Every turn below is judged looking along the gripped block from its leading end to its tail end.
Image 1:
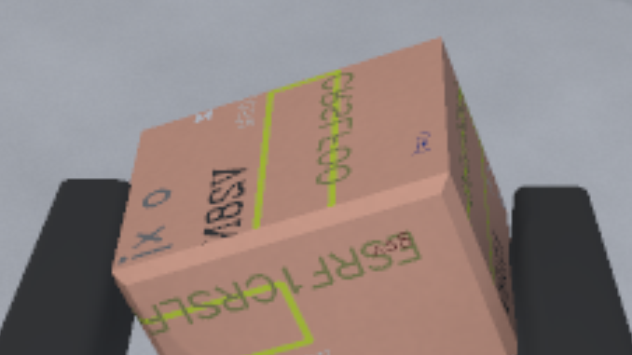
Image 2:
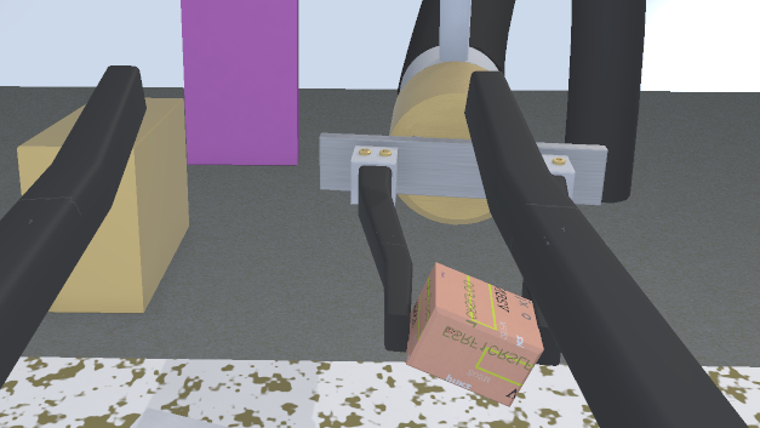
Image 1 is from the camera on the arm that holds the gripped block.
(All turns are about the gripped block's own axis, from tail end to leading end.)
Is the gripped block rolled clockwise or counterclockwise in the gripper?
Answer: clockwise
